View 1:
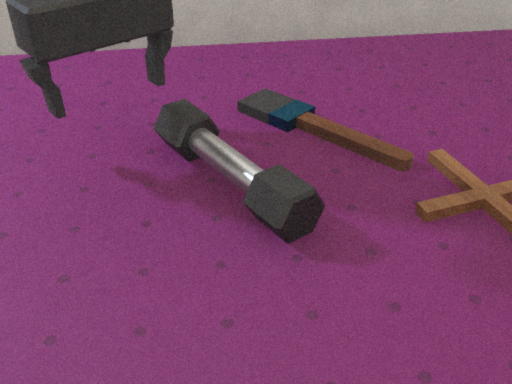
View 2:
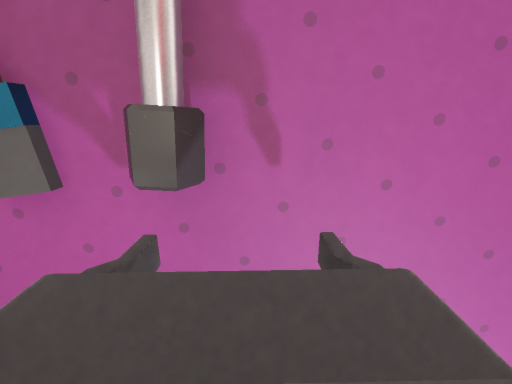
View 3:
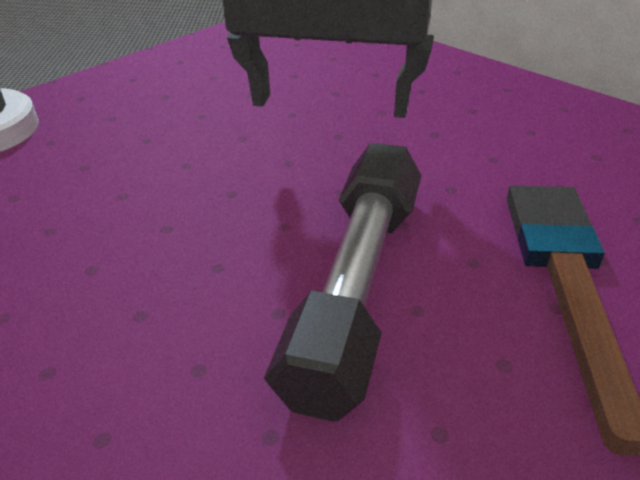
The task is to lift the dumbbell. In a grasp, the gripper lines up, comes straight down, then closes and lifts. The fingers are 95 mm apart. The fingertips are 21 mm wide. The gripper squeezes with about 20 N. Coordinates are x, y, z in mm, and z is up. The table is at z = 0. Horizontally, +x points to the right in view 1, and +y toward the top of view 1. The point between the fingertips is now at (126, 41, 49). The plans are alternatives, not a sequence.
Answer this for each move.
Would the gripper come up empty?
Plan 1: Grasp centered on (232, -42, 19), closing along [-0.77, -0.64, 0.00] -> No
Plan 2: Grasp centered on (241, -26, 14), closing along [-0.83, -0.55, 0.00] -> No
